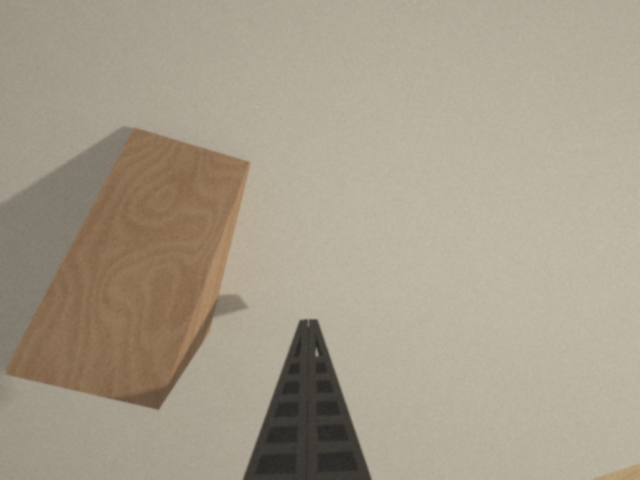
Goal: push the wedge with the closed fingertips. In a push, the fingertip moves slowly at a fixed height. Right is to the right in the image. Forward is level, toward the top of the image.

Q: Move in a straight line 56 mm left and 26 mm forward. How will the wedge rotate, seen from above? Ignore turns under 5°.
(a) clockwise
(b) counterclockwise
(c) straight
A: b

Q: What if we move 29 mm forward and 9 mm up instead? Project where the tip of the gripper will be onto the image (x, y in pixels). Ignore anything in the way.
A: (307, 256)

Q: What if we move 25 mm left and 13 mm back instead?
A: (243, 357)

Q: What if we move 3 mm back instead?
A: (308, 331)
